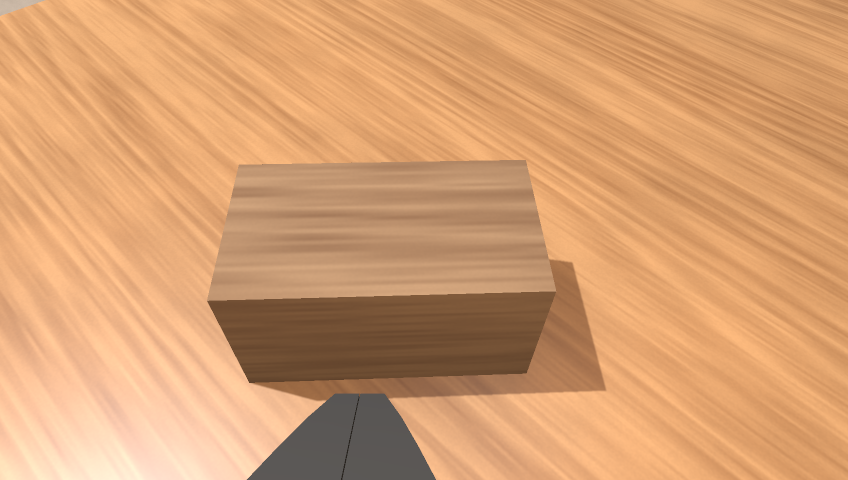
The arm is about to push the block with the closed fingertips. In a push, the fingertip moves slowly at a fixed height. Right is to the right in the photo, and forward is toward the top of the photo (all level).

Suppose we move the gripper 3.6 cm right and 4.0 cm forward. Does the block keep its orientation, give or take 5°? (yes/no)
no

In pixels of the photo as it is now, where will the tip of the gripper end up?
(522, 262)

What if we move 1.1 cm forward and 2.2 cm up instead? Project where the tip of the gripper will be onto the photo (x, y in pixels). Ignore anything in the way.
(357, 316)

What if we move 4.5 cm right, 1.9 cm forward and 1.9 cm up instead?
(597, 290)

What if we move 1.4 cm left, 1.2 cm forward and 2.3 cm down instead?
(311, 411)

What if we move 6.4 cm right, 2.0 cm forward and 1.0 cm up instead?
(671, 311)

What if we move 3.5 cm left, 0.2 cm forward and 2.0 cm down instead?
(212, 446)
